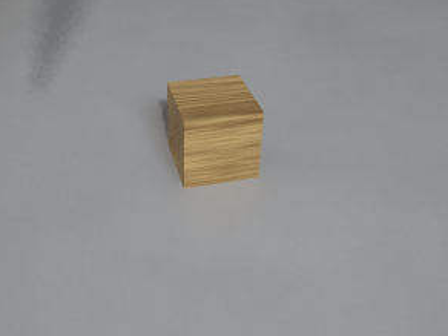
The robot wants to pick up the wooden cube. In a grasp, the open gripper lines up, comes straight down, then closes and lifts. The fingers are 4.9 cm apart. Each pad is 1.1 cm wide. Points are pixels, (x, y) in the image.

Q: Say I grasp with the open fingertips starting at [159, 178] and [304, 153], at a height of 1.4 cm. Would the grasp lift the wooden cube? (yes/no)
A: no
